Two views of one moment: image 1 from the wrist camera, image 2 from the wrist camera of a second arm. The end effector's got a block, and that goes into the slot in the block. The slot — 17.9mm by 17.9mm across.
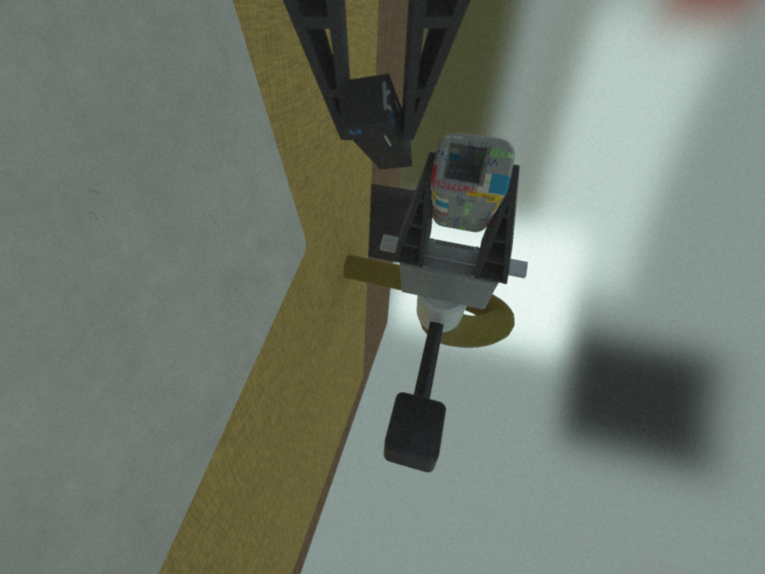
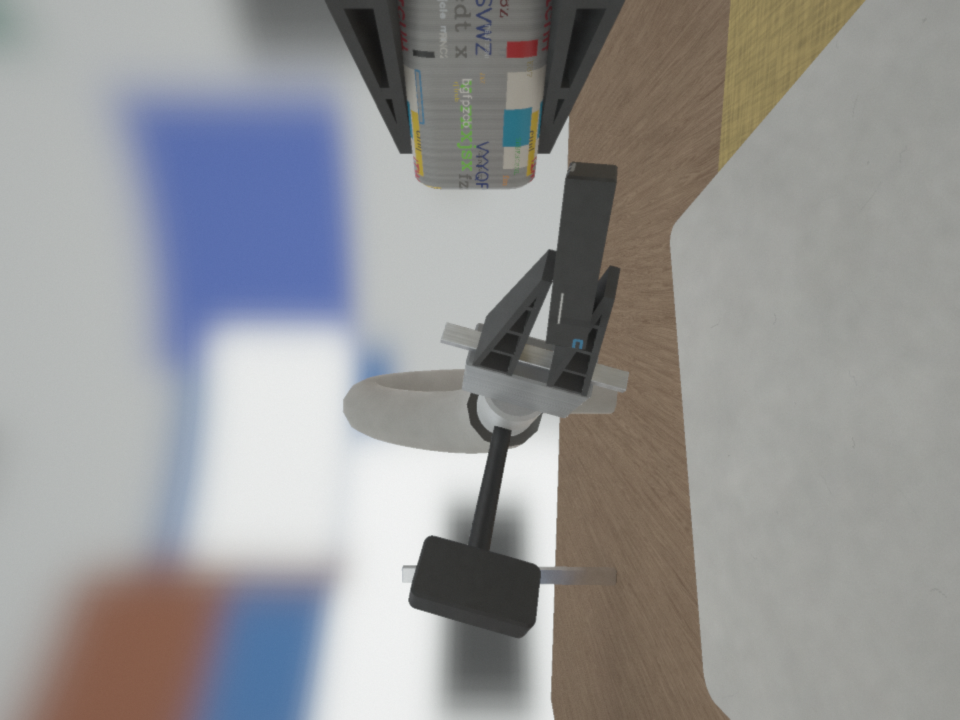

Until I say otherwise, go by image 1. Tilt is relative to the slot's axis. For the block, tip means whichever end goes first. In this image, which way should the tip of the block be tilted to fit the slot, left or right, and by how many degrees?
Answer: Left, 2 degrees

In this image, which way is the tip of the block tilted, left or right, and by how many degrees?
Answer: Right, 2 degrees

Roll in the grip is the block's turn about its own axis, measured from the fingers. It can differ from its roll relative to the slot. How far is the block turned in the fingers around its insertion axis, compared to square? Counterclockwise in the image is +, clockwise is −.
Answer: 3°

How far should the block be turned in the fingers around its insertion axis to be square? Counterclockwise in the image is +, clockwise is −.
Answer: -3°

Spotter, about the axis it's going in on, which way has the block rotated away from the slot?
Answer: Counterclockwise

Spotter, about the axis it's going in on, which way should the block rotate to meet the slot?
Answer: Clockwise

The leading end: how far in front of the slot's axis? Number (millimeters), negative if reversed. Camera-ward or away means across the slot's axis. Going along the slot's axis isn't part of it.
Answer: -7.4

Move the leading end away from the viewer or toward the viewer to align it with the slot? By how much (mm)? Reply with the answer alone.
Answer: 7.4 mm toward

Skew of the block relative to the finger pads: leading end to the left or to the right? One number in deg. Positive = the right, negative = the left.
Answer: +11

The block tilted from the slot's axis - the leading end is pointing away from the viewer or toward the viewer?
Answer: away

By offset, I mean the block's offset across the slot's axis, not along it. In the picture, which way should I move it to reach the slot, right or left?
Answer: right

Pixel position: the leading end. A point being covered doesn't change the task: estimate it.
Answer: (395, 151)

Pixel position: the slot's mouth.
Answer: (465, 161)

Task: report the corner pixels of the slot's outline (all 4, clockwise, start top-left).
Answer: (450, 141), (487, 146), (480, 182), (442, 176)

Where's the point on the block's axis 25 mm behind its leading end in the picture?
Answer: (387, 137)

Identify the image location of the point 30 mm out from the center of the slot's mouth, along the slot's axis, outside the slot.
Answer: (470, 132)

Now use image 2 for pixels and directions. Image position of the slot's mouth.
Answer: (487, 163)

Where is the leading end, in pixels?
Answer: (592, 169)

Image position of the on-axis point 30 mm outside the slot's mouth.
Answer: (485, 241)

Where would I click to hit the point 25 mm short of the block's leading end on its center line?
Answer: (581, 241)

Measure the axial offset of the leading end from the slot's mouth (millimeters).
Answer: 1.7

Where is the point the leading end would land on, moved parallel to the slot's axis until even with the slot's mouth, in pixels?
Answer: (593, 164)

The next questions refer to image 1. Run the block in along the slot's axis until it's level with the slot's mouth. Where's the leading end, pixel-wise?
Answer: (395, 153)
